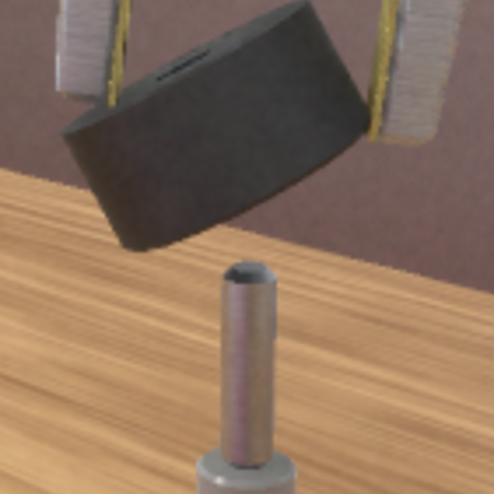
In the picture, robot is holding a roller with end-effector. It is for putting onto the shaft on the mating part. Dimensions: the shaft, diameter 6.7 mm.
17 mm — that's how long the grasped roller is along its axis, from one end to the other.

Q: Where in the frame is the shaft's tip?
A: (249, 266)

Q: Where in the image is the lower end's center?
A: (248, 185)

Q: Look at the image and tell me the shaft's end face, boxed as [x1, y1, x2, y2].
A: [231, 261, 267, 272]

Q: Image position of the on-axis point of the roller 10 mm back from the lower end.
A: (209, 114)

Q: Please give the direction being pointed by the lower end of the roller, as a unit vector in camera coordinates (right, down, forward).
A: [0.48, 0.87, 0.05]

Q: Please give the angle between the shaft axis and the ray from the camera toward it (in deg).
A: 73

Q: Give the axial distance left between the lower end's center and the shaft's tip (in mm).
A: 9.4

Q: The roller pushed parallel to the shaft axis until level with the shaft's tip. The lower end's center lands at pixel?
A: (247, 259)

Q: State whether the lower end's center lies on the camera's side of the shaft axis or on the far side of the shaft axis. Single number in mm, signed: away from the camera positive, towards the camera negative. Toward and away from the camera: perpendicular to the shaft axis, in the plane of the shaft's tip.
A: 3.1

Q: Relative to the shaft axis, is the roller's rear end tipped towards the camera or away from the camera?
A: away

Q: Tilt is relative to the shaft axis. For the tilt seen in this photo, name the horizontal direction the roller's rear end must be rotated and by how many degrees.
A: Right, 29°

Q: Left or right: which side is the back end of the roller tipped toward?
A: Left
